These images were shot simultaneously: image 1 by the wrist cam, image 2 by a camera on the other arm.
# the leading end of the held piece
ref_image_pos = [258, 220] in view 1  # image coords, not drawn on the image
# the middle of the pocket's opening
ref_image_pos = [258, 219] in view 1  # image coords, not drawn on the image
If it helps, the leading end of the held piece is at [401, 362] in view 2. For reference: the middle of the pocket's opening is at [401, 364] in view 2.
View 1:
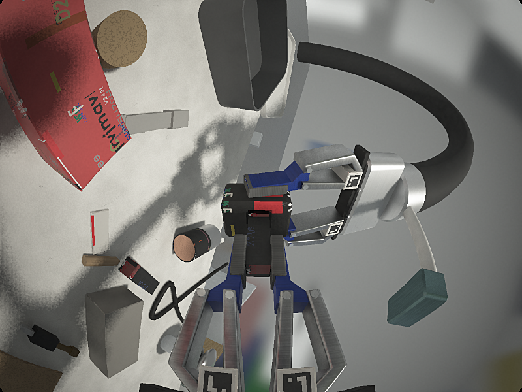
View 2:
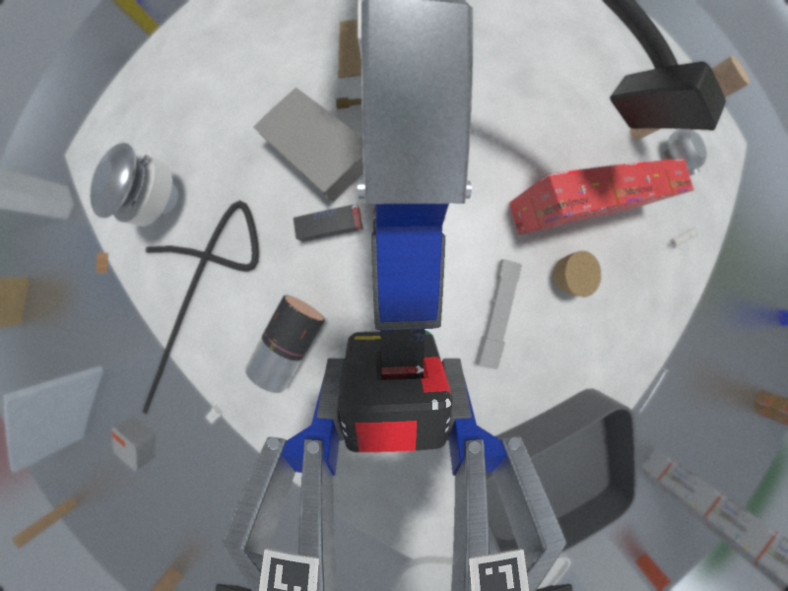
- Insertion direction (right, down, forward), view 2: [0.01, 0.92, 0.40]
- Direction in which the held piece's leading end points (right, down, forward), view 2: [0.01, 0.92, 0.40]
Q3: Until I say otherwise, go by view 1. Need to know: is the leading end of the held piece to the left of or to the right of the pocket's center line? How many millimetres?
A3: 0.0 mm
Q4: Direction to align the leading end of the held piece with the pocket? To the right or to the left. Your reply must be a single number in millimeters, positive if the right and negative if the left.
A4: 0.0
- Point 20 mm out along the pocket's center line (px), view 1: [258, 239]
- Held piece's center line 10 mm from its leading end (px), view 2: [401, 341]
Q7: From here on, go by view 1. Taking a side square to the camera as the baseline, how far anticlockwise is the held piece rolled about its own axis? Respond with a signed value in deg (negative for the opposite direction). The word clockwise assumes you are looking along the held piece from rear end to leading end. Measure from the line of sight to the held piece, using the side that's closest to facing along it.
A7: 0
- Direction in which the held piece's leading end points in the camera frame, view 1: [0.00, -0.62, 0.78]
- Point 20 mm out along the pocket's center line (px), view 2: [401, 320]
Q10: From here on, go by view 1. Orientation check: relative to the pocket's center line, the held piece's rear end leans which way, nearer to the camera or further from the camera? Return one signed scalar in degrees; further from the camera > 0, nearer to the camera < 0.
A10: 0
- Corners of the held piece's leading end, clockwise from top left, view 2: [382, 352], [417, 351], [421, 372], [383, 374]
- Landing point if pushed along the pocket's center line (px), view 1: [258, 219]
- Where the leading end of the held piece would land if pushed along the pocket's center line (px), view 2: [401, 364]
